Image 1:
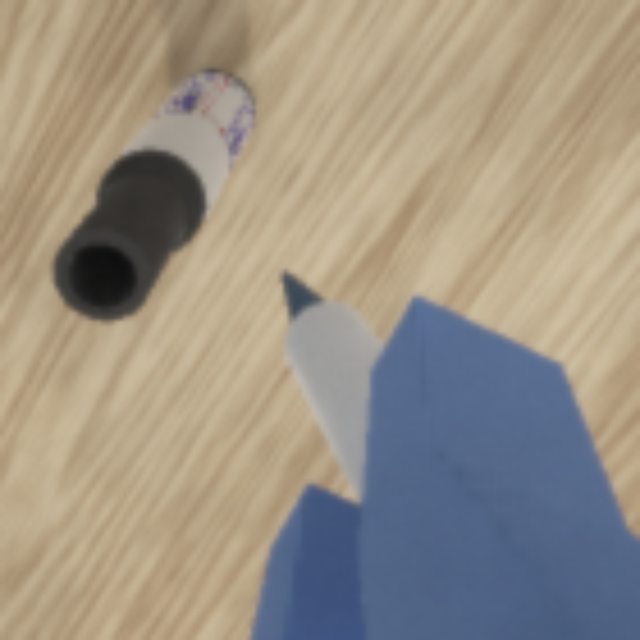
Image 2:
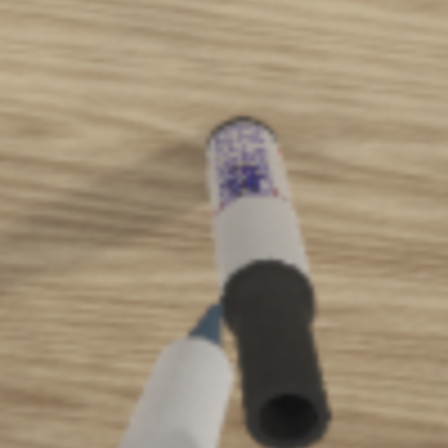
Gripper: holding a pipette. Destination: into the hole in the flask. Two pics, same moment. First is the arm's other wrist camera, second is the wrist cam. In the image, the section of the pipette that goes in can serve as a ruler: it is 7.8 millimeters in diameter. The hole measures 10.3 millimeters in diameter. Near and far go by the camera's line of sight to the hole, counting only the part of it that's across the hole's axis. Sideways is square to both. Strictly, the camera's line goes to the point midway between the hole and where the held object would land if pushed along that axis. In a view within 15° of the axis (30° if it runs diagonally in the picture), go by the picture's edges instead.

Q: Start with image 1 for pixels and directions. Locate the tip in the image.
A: (286, 275)
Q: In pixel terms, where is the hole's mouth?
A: (102, 276)
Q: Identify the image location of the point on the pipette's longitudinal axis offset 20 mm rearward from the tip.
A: (315, 323)
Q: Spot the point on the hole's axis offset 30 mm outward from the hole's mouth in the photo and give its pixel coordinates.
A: (39, 368)
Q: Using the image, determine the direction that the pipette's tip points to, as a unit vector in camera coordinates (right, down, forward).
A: [-0.29, -0.31, 0.91]
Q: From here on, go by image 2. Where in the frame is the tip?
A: (216, 306)
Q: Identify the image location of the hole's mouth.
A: (287, 418)
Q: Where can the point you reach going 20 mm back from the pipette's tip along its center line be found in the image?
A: (199, 355)
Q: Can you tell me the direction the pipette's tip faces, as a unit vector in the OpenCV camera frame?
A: [0.19, -0.16, 0.97]
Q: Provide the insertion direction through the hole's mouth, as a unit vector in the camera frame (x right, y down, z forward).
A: [0.01, -0.40, 0.92]
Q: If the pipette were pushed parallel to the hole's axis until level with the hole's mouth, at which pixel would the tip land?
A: (216, 298)
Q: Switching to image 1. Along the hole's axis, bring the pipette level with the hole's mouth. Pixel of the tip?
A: (287, 270)
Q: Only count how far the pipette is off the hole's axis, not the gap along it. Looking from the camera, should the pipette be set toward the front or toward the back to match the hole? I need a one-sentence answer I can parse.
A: It should be set toward the back.
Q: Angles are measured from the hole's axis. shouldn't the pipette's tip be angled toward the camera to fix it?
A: yes
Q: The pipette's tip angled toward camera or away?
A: away
